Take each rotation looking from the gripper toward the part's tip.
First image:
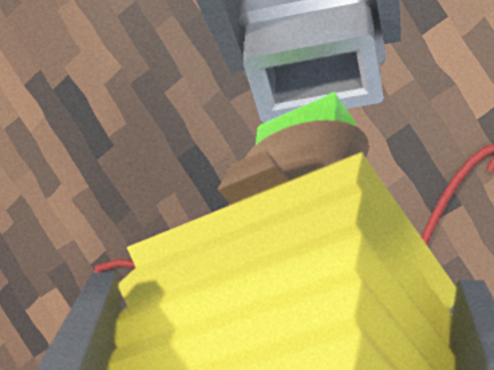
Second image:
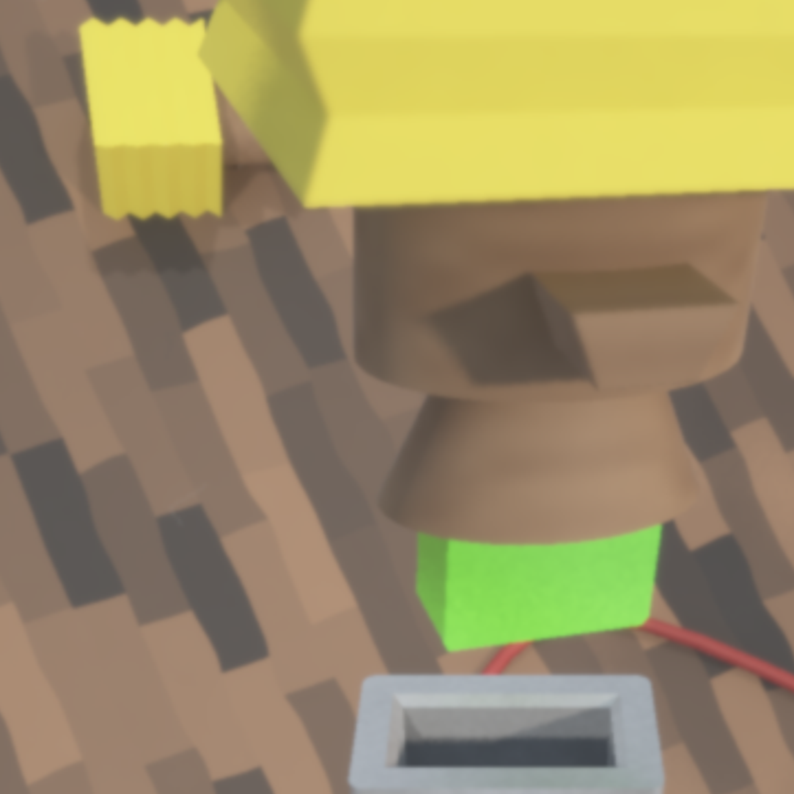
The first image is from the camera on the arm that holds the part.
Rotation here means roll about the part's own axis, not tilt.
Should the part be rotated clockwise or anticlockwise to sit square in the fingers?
clockwise
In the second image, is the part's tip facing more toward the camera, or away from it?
away
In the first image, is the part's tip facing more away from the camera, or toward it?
away
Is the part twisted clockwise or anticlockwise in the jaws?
anticlockwise
